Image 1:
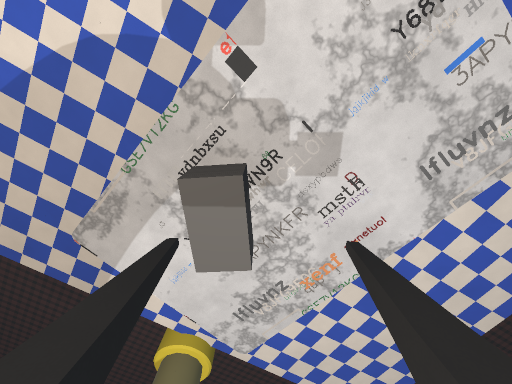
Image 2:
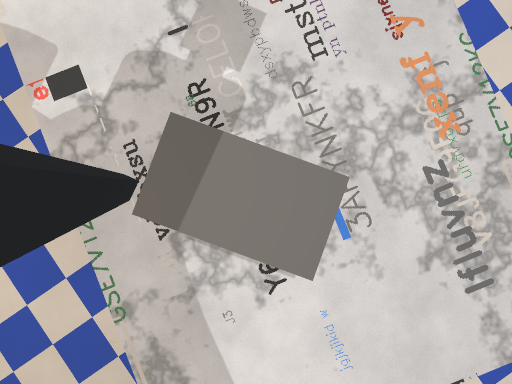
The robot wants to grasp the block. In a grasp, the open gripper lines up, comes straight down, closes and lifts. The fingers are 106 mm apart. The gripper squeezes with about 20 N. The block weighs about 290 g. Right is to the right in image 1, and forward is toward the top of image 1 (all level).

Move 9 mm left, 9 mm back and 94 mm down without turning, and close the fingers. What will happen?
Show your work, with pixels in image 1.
Open fingertips: (203, 199) and (304, 201)
Their height above the table: 27 mm
Way in: a finger hits the block at (198, 210).
Answer: A finger hits the block on the way in.
